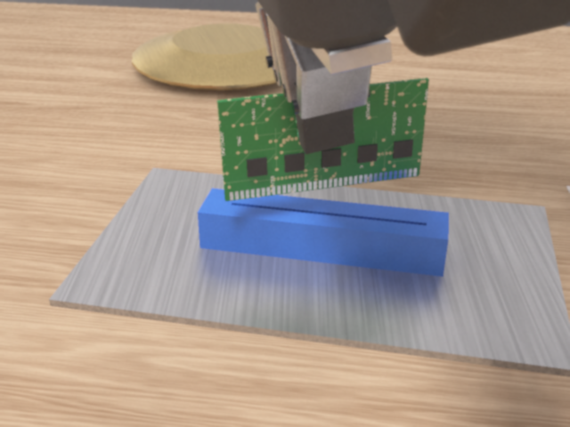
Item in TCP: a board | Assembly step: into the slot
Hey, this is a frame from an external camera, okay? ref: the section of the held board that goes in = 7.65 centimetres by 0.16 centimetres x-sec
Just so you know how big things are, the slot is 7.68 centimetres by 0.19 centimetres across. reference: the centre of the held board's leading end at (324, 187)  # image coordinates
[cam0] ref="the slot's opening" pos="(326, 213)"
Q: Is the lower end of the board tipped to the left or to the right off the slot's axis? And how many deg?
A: right, 1.0 degrees

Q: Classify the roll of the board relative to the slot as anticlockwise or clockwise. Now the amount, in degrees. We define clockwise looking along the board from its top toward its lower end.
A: anticlockwise, 23.6 degrees

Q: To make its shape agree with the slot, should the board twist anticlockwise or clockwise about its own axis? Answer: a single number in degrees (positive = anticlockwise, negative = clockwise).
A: -23.6

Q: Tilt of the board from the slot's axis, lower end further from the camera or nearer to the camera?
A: further

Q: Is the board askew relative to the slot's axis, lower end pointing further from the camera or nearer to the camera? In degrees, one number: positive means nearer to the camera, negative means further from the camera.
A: -3.5
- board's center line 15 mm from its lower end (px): (324, 153)
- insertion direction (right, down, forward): [0.00, 0.86, 0.51]
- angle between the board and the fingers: 7.6 degrees
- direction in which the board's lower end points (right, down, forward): [0.02, 0.83, 0.56]
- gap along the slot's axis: 11.4 mm
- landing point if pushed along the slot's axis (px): (323, 213)
